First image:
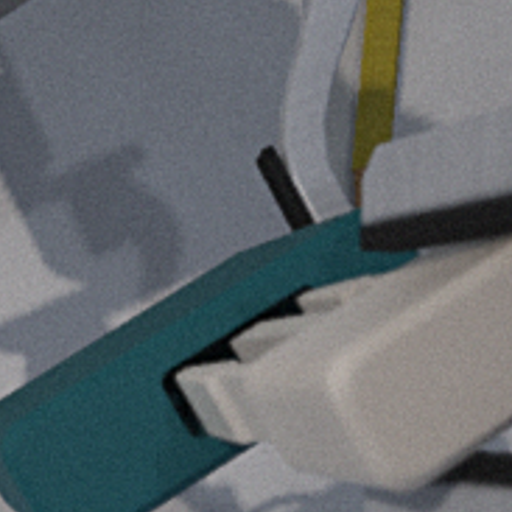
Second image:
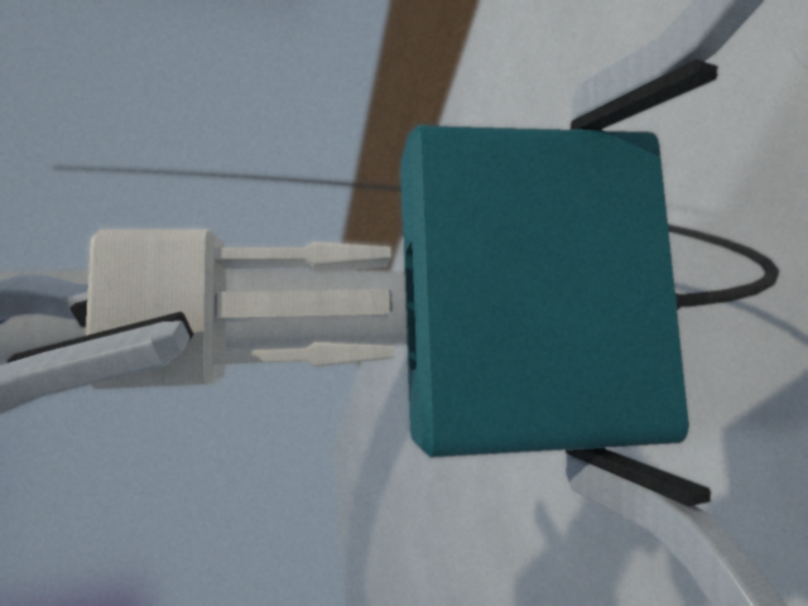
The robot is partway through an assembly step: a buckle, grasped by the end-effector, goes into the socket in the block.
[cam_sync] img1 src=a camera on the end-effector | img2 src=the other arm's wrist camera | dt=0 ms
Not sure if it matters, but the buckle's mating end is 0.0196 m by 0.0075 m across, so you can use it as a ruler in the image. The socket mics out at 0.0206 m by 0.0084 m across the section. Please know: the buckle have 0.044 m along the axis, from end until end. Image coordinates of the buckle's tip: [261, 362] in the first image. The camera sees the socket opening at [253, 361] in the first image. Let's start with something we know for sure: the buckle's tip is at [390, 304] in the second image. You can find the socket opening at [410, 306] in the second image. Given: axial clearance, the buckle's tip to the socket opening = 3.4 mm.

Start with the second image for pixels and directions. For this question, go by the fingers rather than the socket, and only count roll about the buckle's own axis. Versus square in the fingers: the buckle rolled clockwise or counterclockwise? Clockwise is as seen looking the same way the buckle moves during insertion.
counterclockwise

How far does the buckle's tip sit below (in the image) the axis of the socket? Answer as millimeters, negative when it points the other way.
-0.4

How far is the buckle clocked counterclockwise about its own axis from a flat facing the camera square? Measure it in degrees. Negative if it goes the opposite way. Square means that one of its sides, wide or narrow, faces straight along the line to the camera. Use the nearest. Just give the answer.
7

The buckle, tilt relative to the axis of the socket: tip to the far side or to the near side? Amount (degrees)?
0°

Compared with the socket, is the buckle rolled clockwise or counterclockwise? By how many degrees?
0°
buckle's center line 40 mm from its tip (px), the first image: [469, 347]
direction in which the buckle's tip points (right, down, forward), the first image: [-0.14, -0.01, 0.99]
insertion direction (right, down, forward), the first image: [-0.14, -0.01, 0.99]
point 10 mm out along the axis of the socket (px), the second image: [349, 307]
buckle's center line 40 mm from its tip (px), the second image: [130, 309]
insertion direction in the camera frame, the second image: [0.99, -0.02, 0.13]
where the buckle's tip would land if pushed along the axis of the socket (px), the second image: [410, 304]
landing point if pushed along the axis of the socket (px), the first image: [250, 363]
